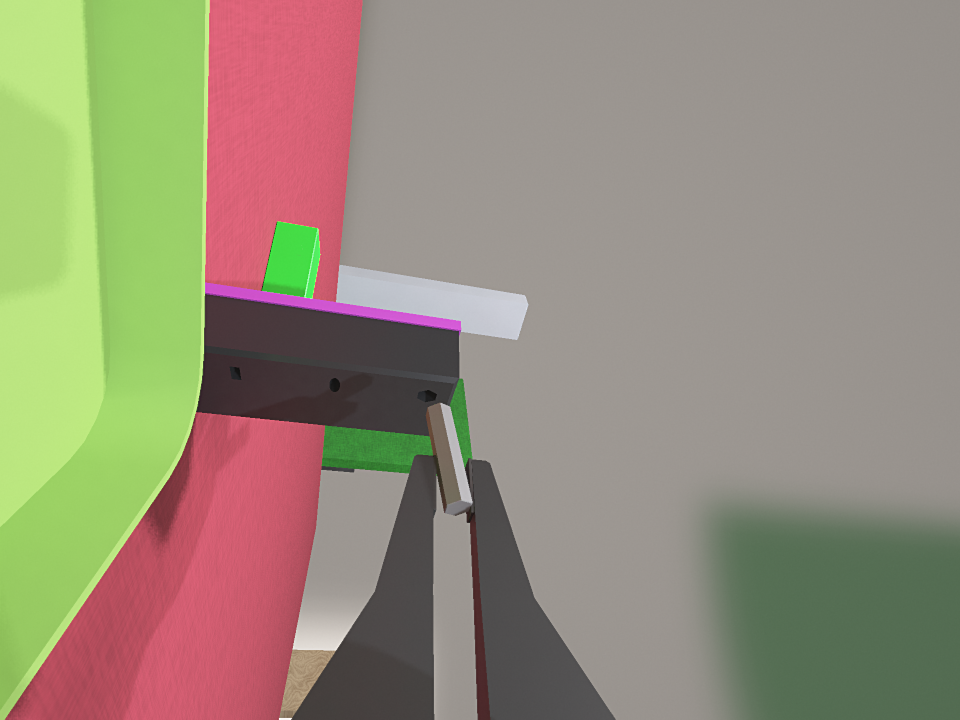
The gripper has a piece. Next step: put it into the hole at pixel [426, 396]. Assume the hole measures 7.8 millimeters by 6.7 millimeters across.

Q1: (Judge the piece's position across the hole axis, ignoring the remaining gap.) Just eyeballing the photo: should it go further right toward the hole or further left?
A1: It should go further left.

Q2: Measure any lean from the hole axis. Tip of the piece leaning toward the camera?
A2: No

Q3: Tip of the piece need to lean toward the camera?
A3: Yes

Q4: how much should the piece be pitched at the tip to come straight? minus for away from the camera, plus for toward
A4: +5°

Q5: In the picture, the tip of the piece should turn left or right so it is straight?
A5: right

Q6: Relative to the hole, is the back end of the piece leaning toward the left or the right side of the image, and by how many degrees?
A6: Toward the right side, 10 degrees

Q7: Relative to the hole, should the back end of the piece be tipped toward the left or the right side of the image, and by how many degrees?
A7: Toward the left side, 10 degrees

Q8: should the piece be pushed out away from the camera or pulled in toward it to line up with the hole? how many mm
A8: pushed out away from the camera, 30.0 mm

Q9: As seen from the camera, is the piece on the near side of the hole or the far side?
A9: near

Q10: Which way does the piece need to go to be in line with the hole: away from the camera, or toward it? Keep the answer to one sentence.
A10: It needs to go away from the camera.
